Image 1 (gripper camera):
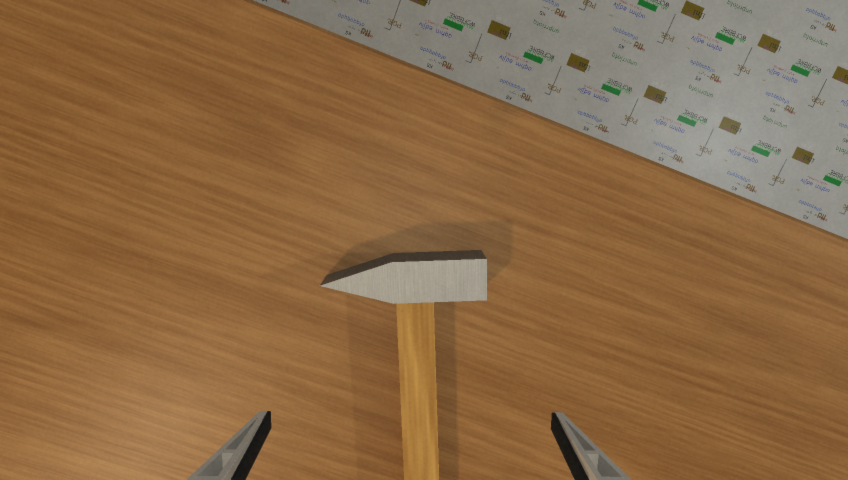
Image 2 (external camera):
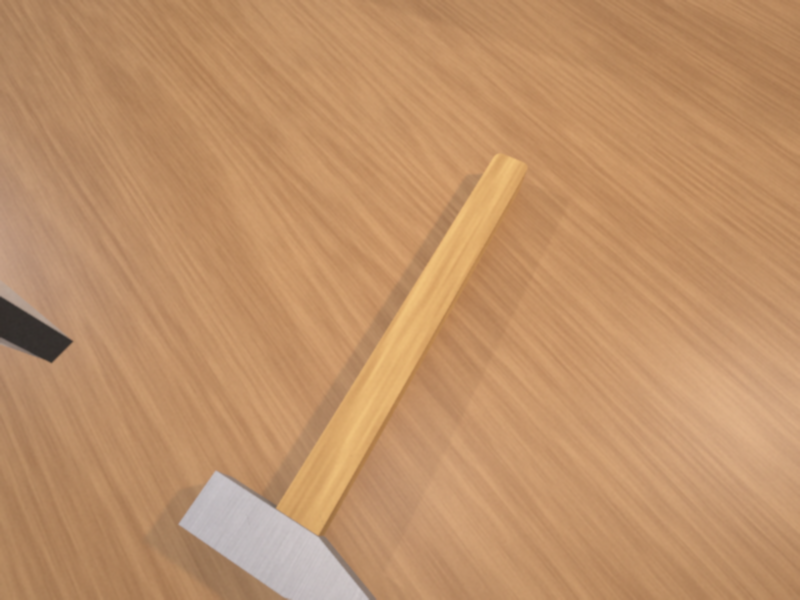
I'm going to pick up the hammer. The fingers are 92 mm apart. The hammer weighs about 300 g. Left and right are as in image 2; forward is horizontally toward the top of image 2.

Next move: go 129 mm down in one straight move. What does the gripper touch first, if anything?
The table
